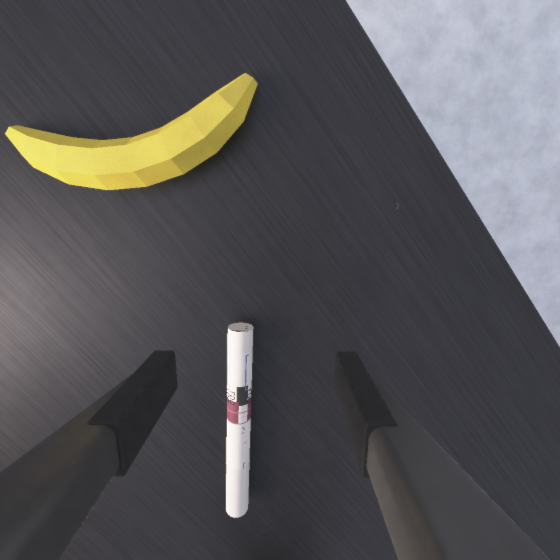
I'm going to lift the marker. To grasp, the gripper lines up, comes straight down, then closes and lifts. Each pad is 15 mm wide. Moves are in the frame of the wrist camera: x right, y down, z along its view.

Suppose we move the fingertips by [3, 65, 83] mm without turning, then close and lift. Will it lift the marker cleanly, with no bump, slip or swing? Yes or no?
Yes
